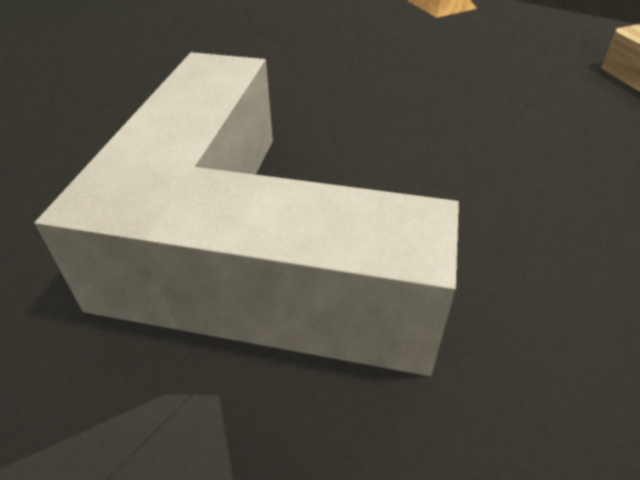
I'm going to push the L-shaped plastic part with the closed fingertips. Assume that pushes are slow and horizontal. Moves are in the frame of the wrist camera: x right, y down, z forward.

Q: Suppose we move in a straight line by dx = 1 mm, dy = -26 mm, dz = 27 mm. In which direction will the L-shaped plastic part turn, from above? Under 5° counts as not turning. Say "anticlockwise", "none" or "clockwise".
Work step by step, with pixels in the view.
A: The push goes from [193, 403] to [224, 269].
In the view, it goes mostly up.
The center of mass is at [231, 207]. Projected to the push's height, it's at [233, 221].
The push's line passes through the center of mass.
Pushing up, through the center of mass, slides it with almost no turn.
Answer: none

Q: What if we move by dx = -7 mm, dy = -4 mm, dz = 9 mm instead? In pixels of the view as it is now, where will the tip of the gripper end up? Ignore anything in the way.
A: [171, 372]
